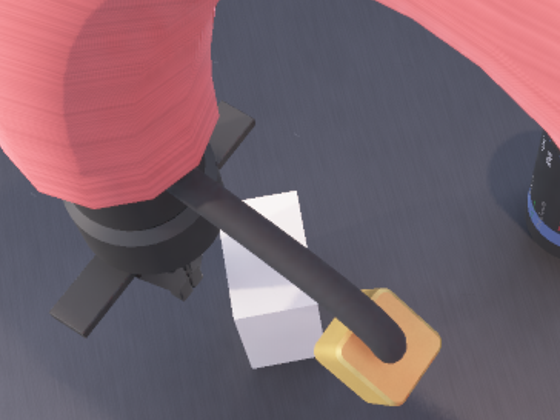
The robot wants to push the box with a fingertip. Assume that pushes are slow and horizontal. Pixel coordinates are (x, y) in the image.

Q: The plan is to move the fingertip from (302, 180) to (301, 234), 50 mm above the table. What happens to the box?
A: It slides, and turns clockwise by about 15° (seen from above).
